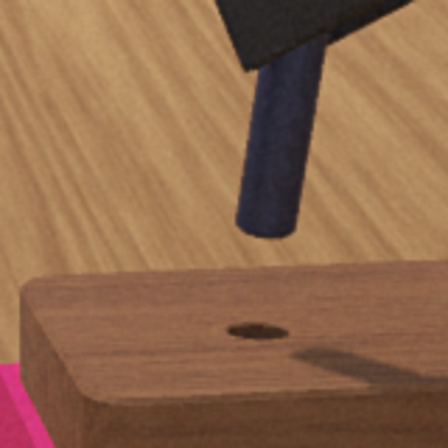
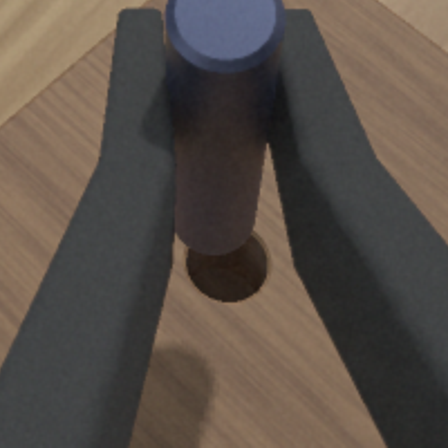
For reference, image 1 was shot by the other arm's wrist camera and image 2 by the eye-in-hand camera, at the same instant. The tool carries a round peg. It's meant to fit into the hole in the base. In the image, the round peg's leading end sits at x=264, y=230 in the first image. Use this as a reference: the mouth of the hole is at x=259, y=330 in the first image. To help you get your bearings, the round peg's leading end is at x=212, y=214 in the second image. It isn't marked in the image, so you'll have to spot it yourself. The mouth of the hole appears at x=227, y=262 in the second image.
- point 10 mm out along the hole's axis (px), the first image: x=262, y=268
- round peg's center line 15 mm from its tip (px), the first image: x=279, y=134
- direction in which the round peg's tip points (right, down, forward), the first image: [-0.09, 0.87, 0.49]
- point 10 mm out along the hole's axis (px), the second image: x=233, y=226
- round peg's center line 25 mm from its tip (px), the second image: x=217, y=140
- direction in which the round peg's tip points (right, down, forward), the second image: [0.08, 0.46, 0.88]
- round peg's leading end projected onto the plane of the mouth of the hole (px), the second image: x=203, y=275
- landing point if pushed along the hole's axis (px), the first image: x=259, y=336
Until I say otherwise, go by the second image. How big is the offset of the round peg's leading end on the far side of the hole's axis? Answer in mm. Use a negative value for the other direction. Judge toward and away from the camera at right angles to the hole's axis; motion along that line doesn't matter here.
-2
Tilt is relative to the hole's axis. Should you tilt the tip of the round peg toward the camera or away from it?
toward
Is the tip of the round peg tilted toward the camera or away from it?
away
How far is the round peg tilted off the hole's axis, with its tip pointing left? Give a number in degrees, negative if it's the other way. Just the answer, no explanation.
-1
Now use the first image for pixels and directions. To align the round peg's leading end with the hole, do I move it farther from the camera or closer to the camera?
farther
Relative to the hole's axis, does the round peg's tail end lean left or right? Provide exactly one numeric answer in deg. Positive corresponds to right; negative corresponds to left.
6
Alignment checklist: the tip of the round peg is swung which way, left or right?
left
